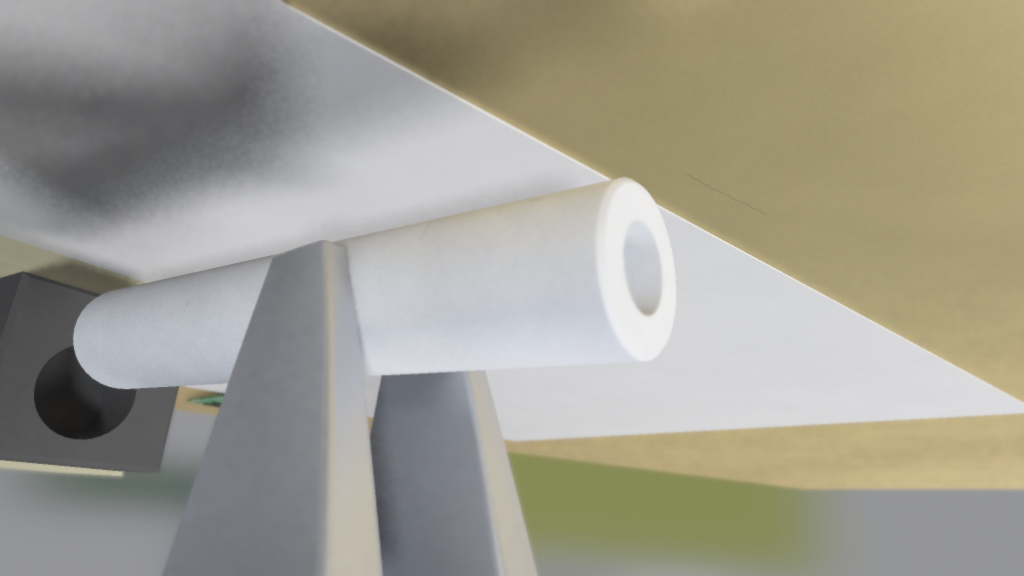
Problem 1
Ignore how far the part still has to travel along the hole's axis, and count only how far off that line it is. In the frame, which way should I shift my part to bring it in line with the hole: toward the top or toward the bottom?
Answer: bottom
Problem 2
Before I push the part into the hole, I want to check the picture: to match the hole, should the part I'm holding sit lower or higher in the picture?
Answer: lower
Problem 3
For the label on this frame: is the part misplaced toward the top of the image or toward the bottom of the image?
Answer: Top
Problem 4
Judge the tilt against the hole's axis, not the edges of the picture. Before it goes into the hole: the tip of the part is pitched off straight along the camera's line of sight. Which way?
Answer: Away from the lens
